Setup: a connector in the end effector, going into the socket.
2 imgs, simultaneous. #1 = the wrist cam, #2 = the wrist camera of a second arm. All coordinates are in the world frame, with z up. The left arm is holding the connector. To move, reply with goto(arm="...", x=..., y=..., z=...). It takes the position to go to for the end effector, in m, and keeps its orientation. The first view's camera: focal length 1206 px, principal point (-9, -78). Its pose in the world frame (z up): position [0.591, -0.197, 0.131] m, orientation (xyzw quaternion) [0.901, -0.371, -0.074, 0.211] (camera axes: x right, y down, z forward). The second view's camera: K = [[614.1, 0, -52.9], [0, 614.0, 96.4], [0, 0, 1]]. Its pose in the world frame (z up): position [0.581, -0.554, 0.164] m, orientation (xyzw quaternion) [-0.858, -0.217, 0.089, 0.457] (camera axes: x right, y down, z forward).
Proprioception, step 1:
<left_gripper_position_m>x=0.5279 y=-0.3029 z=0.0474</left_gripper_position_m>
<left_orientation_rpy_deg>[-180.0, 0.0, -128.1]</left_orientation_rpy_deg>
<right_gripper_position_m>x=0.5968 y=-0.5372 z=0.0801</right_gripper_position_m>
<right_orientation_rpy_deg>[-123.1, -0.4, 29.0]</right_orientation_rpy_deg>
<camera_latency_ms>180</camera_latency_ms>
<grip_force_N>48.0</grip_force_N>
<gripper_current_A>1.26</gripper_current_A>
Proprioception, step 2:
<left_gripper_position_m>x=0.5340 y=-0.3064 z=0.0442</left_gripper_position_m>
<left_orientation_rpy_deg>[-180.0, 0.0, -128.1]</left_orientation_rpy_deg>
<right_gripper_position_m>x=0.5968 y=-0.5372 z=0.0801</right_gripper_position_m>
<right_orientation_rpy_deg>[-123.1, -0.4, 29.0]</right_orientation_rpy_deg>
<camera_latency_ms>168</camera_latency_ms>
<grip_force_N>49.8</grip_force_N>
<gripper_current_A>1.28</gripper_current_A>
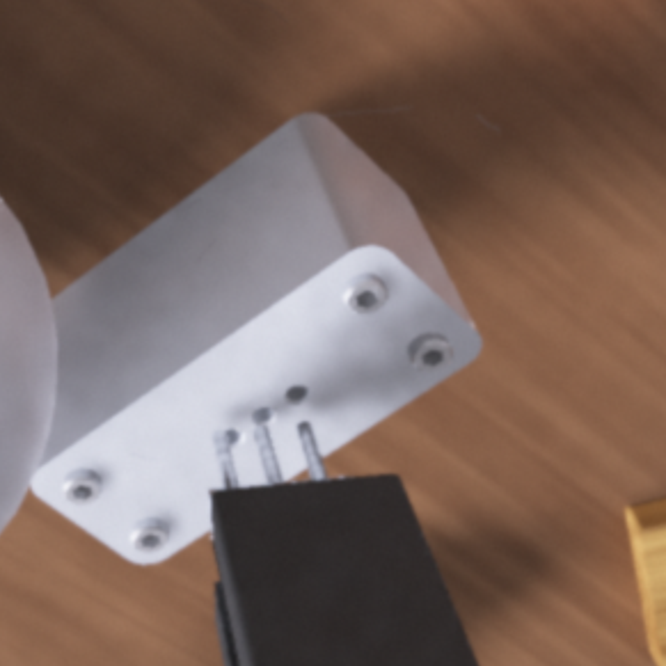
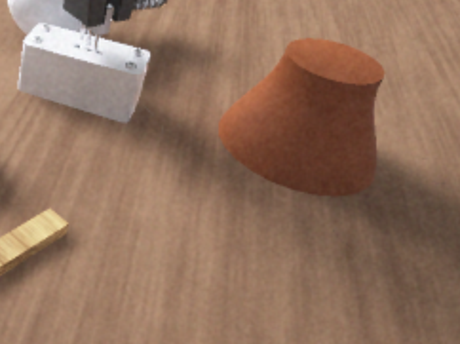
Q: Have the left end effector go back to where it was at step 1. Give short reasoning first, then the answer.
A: Now at x=0.5340 y=-0.3064 z=0.0442
Move by x=-0.0061 y=0.0035 z=0.0032
x: 0.5340 - 0.0061 = 0.5279
y: -0.3064 + 0.0035 = -0.3029
z: 0.0442 + 0.0032 = 0.0474
=> goto(arm="left", x=0.5279, y=-0.3029, z=0.0474)
